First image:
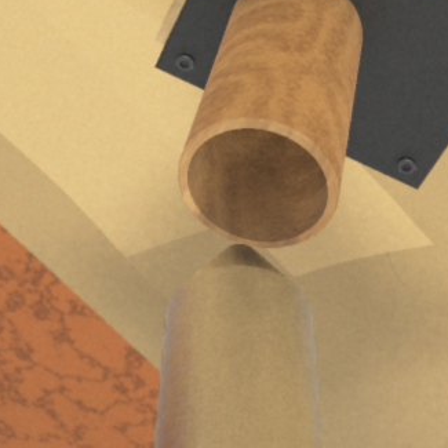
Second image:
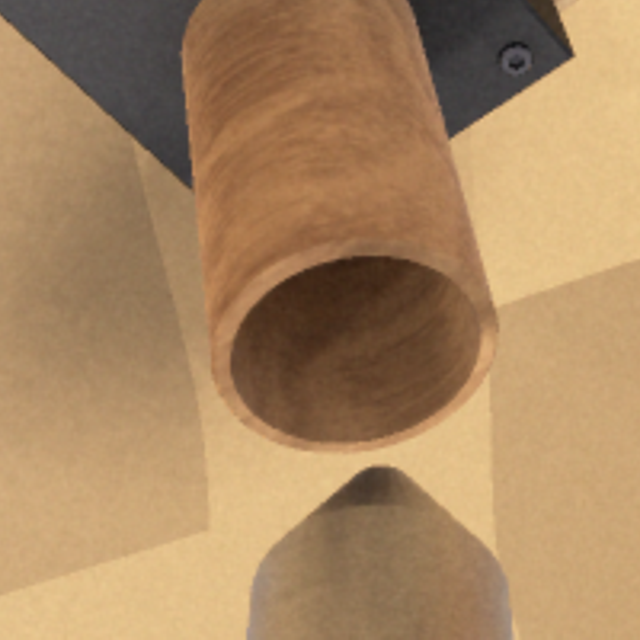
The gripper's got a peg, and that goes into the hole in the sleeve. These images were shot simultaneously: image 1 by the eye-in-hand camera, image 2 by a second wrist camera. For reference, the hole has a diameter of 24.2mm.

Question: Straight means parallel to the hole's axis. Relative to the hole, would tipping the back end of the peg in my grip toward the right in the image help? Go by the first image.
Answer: No

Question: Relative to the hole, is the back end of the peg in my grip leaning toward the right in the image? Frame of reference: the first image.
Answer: Yes

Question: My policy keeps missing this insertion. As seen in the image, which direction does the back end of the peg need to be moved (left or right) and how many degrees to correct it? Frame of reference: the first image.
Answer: Left, 10 degrees

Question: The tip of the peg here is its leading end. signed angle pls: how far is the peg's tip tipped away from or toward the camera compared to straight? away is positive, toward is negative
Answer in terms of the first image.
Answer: +2°

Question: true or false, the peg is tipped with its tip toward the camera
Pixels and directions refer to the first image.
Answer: false
